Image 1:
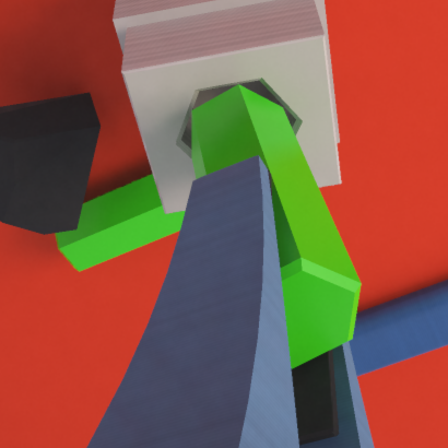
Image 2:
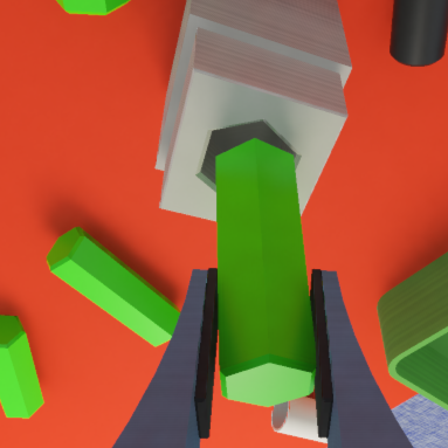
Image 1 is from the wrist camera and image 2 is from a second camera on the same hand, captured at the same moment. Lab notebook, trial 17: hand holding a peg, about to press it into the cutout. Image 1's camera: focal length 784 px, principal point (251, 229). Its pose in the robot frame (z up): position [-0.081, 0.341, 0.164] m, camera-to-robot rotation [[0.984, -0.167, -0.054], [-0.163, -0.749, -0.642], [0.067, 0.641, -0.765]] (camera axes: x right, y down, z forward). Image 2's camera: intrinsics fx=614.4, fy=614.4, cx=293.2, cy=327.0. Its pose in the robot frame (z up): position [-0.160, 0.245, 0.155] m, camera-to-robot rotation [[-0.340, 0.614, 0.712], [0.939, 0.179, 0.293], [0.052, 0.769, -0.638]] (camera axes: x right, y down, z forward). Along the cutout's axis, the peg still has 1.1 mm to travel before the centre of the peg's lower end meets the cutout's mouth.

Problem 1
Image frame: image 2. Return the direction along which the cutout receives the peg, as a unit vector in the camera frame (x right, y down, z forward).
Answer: [-0.05, -0.77, 0.64]
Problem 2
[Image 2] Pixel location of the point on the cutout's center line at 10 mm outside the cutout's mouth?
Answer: (248, 196)
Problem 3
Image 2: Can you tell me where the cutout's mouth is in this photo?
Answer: (248, 165)
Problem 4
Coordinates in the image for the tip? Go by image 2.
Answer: (254, 169)
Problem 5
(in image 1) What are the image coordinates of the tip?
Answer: (235, 130)
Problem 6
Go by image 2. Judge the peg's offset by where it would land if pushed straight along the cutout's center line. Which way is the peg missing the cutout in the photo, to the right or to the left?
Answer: It's missing it to the right.
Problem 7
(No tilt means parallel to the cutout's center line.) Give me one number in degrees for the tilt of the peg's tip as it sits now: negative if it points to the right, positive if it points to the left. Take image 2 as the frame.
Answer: +2°
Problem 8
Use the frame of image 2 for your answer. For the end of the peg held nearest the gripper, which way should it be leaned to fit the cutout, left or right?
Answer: left
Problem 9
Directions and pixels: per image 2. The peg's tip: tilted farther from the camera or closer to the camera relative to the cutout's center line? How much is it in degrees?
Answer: 7° closer
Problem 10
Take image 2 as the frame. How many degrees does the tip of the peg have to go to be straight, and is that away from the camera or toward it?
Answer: 7°, away from the camera
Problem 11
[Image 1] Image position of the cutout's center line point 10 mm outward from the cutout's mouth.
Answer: (242, 166)
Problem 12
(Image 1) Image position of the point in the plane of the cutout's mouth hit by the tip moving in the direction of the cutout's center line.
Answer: (235, 126)
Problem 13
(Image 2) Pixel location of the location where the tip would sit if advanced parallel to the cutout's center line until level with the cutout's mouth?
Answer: (254, 165)
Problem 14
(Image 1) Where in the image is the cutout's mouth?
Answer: (238, 132)
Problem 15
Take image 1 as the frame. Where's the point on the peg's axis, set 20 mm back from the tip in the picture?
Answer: (255, 191)
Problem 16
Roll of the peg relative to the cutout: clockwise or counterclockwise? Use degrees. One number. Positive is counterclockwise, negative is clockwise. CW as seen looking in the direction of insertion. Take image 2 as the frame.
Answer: 18
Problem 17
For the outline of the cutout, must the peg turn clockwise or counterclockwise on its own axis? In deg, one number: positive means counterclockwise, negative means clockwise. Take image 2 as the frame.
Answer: -18
